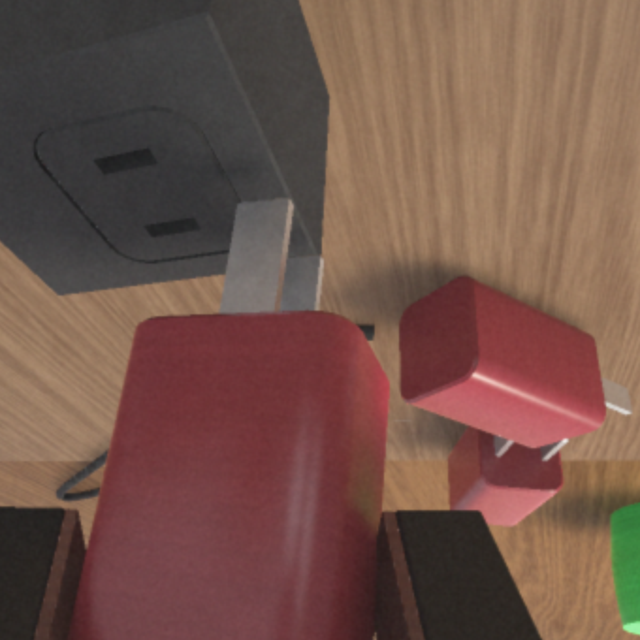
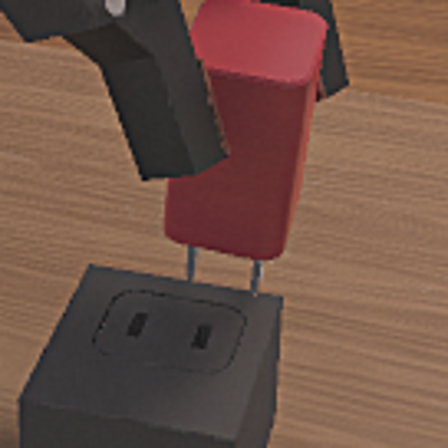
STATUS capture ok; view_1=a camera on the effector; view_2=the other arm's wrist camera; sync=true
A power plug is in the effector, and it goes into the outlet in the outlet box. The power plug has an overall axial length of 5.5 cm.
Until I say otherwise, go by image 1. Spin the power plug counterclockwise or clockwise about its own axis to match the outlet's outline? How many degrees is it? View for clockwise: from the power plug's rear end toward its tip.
1 degree clockwise
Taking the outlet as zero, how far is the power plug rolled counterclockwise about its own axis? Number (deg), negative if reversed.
1
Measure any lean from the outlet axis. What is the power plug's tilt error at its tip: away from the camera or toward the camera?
The tip is off by 6° toward the camera.
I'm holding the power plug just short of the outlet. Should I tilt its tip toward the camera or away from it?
Away from the camera.
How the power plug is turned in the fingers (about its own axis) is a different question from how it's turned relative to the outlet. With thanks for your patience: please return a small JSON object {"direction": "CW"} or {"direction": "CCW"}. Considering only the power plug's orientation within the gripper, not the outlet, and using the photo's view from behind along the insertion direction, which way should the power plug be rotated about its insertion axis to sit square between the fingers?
{"direction": "CW"}
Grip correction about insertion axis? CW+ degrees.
+23°
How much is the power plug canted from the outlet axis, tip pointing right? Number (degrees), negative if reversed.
2
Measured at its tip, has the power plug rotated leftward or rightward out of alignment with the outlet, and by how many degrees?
Rightward, 2°
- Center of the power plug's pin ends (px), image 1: x=283, y=231
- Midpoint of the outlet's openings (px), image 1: x=150, y=196
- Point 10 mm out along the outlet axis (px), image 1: x=136, y=263
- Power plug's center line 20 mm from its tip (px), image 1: x=262, y=386
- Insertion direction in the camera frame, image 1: [0.11, -0.88, 0.47]
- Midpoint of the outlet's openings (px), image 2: x=169, y=330
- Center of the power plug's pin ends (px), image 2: x=224, y=277
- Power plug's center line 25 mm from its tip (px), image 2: x=236, y=176
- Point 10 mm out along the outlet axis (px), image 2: x=170, y=287
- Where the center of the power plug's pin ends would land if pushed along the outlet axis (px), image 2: x=223, y=289
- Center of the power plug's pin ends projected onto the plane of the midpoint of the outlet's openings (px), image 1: x=285, y=212
